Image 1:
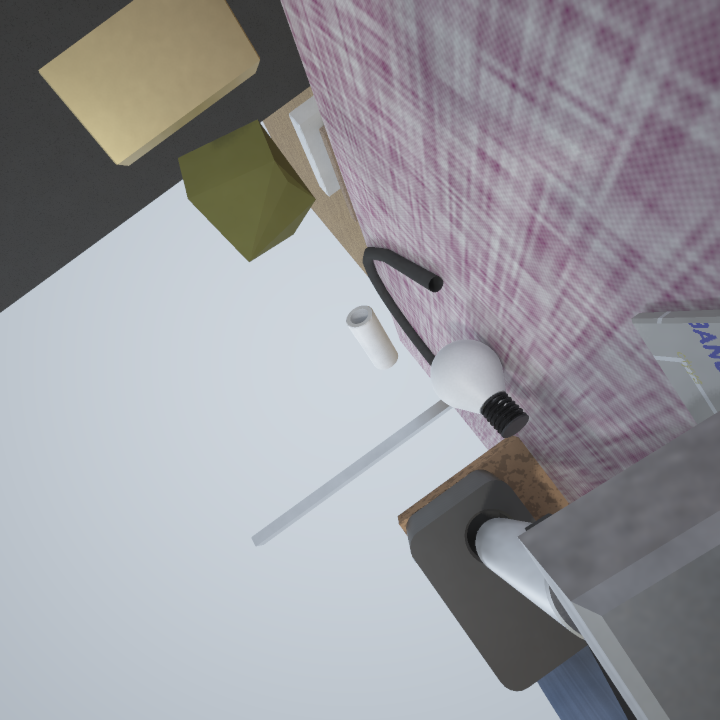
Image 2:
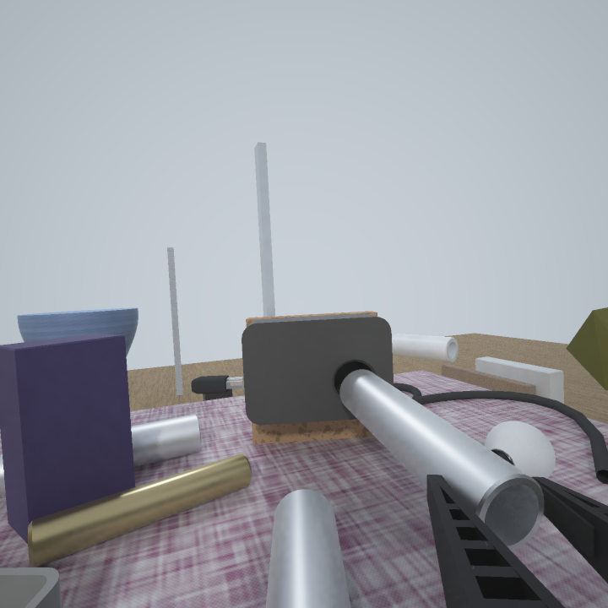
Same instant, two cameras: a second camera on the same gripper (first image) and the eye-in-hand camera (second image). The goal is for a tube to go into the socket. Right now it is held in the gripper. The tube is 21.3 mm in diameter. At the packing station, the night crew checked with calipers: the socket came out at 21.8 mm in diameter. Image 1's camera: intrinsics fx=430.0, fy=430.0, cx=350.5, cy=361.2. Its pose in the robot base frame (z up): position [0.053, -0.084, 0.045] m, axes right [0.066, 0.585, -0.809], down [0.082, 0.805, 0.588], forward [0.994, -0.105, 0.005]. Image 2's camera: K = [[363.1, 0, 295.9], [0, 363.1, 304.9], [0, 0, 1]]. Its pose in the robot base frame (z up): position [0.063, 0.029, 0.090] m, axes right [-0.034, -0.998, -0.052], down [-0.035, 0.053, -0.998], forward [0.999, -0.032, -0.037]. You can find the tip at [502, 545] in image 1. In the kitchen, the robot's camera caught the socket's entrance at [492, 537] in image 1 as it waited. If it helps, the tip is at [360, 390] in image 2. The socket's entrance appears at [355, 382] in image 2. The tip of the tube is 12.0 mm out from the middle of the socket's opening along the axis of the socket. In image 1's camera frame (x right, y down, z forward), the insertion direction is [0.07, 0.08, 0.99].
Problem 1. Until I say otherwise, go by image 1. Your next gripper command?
Tilt the tube's back end 3° right and 13° down in the image, pivoting on its tip. Move the tube 0.8 mm left and 0.6 mm down in the image. Then slide it straight in.
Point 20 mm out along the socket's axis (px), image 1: [506, 553]
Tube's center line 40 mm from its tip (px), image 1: [529, 557]
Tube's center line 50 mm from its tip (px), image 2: [418, 438]
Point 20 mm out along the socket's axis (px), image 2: [363, 393]
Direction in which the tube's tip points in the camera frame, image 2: [-0.25, -0.12, 0.96]
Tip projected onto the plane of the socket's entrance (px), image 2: [355, 384]
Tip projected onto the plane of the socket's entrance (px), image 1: [494, 535]
